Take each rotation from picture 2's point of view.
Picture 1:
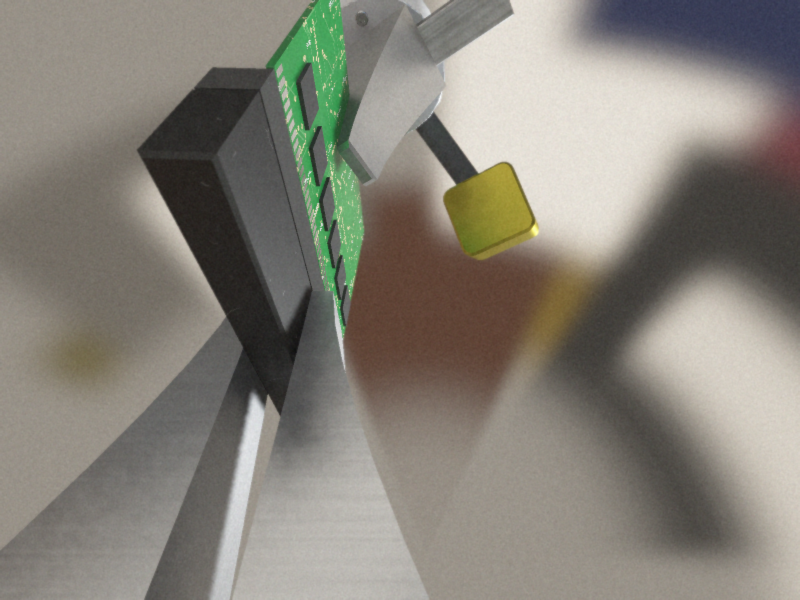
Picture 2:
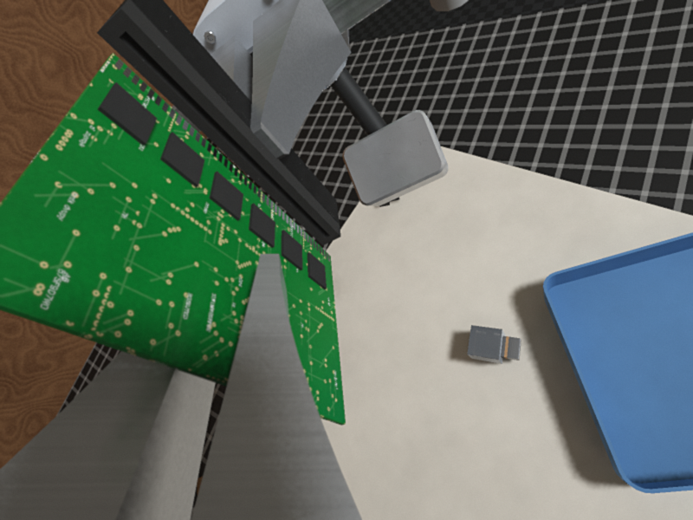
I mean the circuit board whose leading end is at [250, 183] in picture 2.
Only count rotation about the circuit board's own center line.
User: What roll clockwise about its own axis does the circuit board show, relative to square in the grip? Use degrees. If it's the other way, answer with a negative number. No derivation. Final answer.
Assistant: -31
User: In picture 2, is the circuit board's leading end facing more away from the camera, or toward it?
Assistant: away
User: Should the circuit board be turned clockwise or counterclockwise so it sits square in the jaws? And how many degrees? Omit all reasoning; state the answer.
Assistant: clockwise, 31 degrees
